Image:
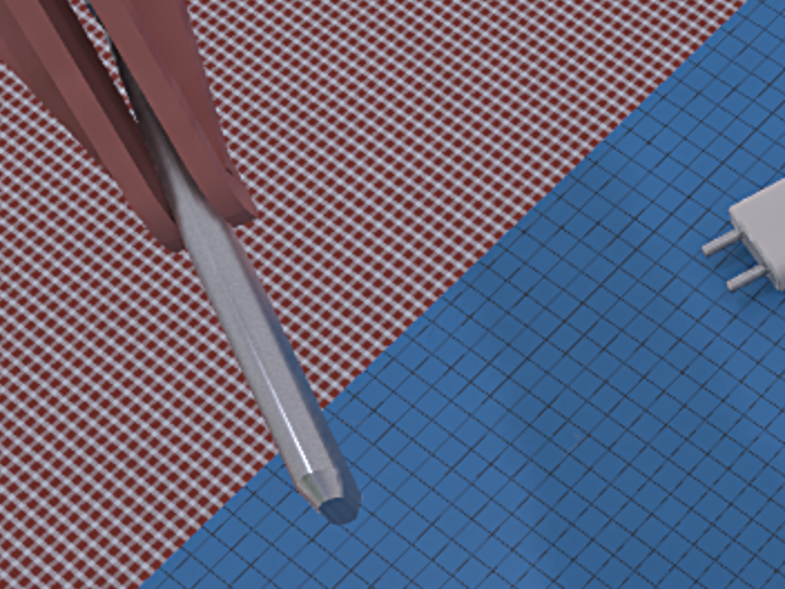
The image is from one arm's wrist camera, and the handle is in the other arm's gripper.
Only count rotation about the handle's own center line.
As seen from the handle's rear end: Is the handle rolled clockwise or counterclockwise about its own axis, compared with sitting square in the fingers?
counterclockwise

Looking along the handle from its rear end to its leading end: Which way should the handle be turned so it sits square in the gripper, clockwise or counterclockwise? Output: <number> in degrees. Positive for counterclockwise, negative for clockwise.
-5.4

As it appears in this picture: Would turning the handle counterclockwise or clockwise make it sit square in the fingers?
counterclockwise
